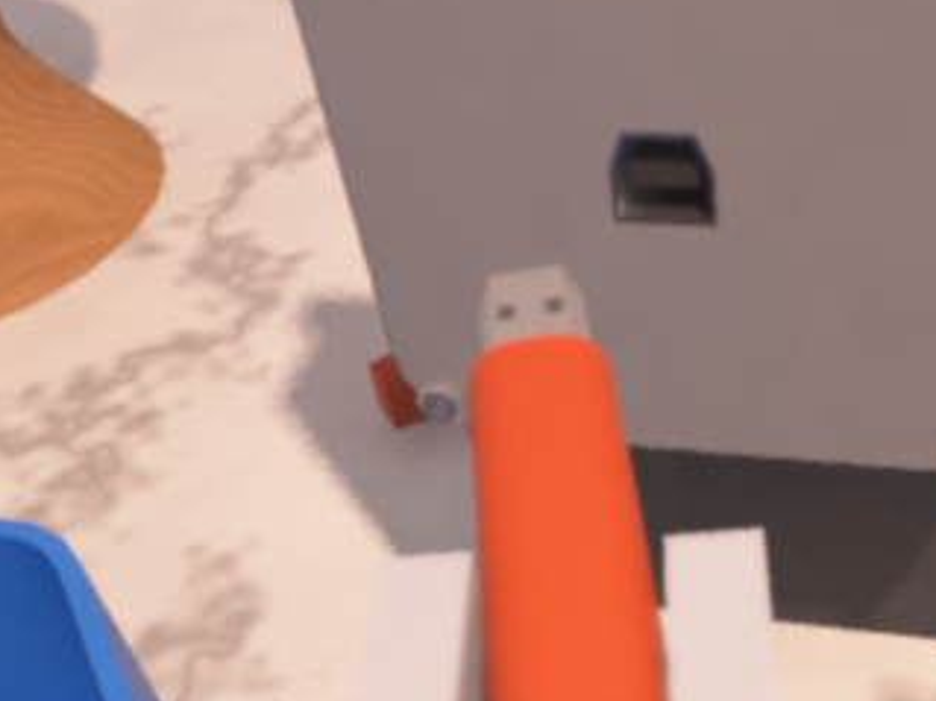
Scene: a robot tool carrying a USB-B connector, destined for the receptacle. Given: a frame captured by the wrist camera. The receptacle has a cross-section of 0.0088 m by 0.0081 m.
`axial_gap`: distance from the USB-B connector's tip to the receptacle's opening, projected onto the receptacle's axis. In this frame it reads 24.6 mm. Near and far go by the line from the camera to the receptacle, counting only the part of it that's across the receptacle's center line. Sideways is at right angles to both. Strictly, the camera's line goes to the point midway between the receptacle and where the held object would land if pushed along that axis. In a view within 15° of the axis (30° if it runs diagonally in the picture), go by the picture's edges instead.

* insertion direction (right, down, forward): [0.24, -0.73, 0.64]
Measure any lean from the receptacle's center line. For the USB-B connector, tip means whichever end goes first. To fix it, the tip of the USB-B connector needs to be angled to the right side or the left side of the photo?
It needs to be angled to the right side.
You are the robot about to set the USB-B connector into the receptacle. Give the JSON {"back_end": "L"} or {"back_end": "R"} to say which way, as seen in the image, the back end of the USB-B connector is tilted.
{"back_end": "R"}
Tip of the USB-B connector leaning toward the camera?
No
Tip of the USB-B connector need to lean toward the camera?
Yes
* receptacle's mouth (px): (661, 179)
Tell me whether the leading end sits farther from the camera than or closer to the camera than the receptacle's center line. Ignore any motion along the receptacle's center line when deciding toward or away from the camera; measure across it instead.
closer
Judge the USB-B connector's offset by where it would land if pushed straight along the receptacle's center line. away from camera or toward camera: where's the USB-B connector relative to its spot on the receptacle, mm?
toward camera, 0.7 mm
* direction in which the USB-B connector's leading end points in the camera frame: [-0.12, -0.70, 0.71]
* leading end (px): (532, 310)
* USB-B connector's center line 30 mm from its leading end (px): (565, 569)
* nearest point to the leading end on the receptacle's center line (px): (591, 345)
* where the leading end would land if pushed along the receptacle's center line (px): (610, 146)
